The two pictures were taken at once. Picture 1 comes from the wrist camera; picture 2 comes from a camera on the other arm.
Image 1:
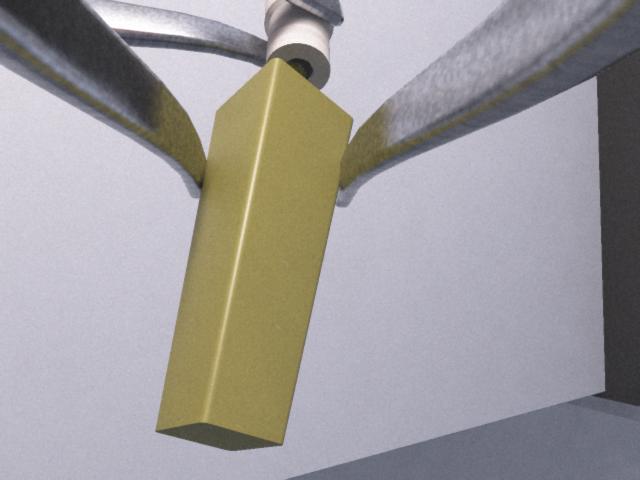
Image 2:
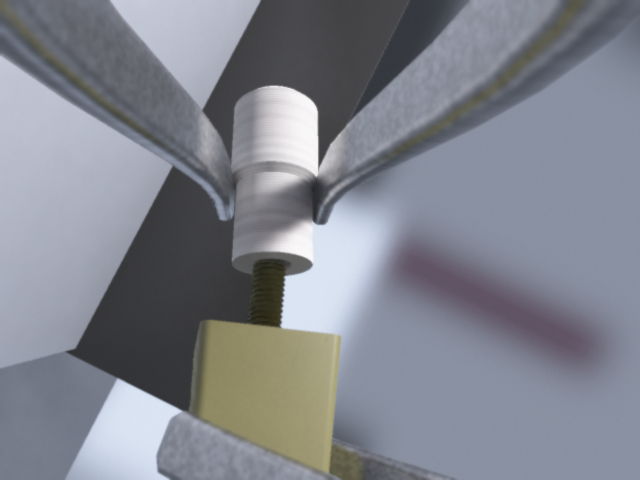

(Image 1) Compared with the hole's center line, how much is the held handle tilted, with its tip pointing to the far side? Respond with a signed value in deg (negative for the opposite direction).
0

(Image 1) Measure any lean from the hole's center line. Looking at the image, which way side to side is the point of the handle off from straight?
Right

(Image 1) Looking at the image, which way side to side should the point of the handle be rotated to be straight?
Left

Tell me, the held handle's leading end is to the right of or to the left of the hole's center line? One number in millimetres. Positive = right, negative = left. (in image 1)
-1

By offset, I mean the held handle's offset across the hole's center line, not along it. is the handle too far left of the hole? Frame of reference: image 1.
yes
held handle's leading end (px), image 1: (293, 72)
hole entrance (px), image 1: (298, 71)
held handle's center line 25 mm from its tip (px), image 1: (280, 133)
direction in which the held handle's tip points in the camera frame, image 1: [0.10, -0.83, 0.54]
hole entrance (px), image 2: (272, 264)
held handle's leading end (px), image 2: (269, 266)
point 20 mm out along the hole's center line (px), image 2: (270, 349)
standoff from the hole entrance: 1 mm
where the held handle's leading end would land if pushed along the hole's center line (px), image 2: (269, 263)
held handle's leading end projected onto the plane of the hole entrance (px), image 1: (293, 71)

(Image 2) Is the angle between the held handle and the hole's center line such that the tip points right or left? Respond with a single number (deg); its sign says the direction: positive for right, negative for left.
3

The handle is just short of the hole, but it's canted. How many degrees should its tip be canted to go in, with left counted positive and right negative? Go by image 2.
+3°
